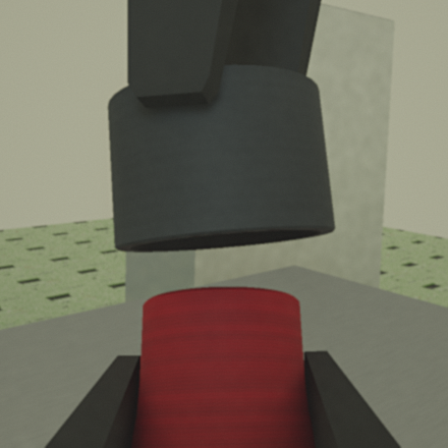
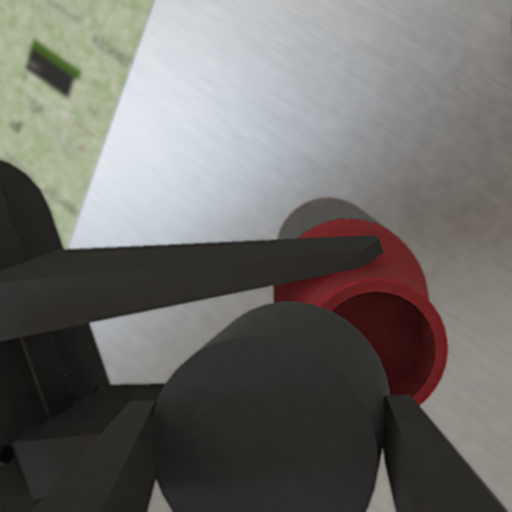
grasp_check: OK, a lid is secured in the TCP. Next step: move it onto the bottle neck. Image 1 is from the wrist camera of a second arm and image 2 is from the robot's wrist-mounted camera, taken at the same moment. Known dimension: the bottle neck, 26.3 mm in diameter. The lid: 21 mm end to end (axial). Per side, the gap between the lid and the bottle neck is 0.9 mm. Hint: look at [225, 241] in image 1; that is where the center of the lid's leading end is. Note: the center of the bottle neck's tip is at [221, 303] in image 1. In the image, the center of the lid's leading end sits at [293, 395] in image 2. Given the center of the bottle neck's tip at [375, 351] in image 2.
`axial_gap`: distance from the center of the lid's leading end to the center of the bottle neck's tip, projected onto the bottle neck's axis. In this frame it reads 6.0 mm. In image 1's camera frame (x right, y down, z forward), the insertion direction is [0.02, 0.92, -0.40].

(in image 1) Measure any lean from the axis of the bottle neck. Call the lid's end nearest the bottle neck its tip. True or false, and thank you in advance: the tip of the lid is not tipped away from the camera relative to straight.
False
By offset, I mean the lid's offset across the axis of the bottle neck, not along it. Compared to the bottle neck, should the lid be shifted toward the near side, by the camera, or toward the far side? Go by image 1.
Toward the far side, 15.7 mm.
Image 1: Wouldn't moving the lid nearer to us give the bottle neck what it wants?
No
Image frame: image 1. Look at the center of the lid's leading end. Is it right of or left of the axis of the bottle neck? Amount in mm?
0.8 mm right
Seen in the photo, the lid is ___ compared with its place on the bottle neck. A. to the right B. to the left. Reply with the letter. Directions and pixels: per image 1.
A
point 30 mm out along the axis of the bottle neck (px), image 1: [219, 143]
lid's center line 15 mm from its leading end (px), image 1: [217, 143]
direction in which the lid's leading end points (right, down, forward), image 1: [0.09, 0.98, -0.18]
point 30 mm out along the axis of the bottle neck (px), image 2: [407, 419]
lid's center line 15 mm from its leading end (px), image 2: [271, 433]
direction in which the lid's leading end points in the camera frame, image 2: [0.19, -0.08, 0.98]
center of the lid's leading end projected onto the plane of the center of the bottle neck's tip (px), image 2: [293, 383]
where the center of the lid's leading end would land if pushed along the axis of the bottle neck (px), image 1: [226, 281]
